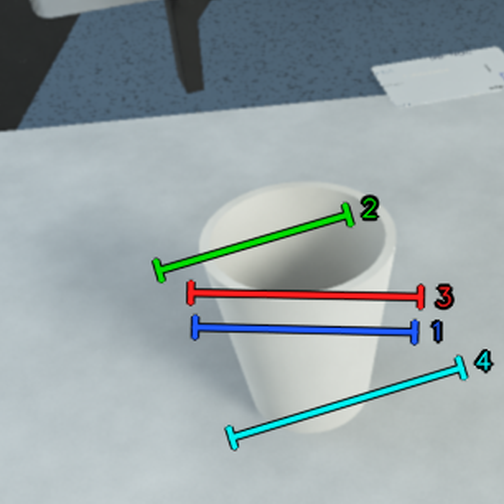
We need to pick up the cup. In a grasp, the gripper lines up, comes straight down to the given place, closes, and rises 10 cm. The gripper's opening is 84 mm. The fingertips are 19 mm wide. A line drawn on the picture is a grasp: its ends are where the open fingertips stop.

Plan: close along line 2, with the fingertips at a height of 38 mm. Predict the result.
The fingers miss it, and close on air.
